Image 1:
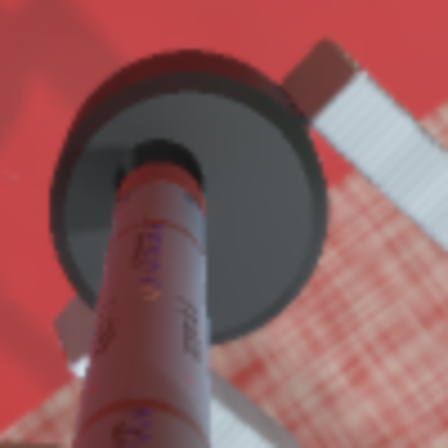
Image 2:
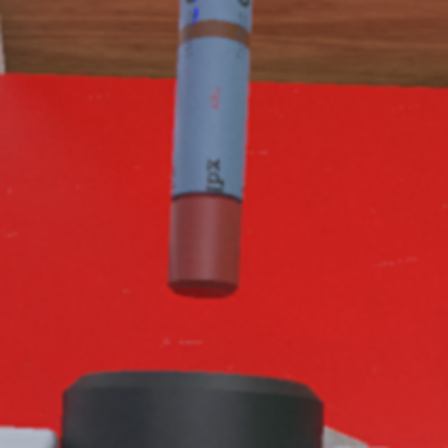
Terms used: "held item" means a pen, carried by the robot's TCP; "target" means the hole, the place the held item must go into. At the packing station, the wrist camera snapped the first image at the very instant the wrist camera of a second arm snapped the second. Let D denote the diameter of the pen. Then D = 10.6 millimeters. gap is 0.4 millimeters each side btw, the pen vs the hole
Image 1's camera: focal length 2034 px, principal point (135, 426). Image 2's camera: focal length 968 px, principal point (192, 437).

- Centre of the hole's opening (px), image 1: (159, 183)
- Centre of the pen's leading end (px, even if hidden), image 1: (159, 204)
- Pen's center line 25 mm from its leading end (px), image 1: (156, 248)
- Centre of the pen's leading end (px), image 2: (202, 293)
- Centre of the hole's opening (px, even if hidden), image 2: (197, 386)
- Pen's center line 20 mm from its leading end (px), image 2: (209, 157)
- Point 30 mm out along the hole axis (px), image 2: (206, 182)
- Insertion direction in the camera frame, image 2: [-0.04, 1.00, -0.03]
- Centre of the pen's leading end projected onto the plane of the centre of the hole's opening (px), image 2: (198, 386)
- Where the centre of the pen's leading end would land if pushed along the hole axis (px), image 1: (160, 183)
